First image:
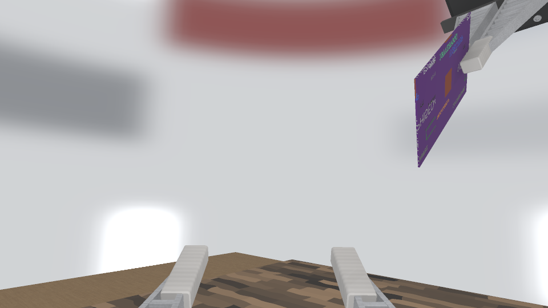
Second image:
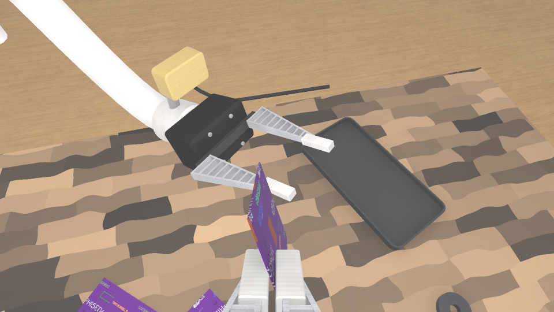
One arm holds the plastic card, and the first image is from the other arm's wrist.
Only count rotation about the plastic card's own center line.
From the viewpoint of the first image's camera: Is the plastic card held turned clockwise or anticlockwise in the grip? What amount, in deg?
Clockwise, 20°
